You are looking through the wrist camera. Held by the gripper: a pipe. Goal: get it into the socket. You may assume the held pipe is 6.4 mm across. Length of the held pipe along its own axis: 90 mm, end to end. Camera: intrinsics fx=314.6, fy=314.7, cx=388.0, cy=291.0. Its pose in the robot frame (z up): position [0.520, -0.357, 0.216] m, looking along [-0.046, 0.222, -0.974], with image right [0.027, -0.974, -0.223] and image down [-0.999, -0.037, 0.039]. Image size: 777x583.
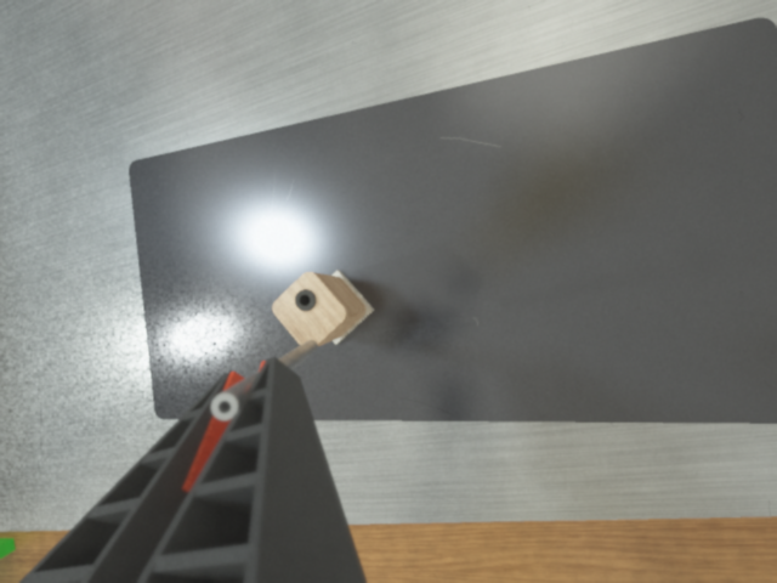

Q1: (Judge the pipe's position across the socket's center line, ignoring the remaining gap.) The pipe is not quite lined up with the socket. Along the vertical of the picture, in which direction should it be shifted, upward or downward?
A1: Upward
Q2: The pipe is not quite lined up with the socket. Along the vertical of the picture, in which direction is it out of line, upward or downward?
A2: Downward
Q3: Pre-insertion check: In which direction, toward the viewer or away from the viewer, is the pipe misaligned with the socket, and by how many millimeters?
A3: Toward the viewer, 4.8 mm
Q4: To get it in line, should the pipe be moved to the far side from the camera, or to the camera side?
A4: To the far side from the camera, 4.8 mm.
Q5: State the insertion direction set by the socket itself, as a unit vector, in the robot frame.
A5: [-0.05, 0.05, -1.00]
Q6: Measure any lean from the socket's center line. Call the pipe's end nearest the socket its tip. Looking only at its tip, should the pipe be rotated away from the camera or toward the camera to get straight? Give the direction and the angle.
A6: Toward the camera, 11°
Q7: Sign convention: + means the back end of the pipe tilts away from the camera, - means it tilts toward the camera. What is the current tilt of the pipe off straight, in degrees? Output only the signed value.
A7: -11
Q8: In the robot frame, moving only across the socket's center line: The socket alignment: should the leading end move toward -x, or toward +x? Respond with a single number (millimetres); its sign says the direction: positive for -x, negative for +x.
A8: -22.8
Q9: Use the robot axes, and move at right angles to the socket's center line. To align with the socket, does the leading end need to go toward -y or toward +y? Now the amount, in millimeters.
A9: +y, 10.6 mm
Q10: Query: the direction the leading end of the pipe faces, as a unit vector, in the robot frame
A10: [-0.06, 0.24, -0.97]
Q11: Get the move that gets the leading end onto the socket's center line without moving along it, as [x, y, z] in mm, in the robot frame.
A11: [22.8, 10.6, -0.6]
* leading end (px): (311,345)
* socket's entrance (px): (304,300)
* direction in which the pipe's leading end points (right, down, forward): [-0.02, 0.02, 1.00]
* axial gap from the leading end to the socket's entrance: 12.6 mm
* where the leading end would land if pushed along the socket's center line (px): (321,342)
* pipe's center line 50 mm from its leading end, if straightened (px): (254,368)
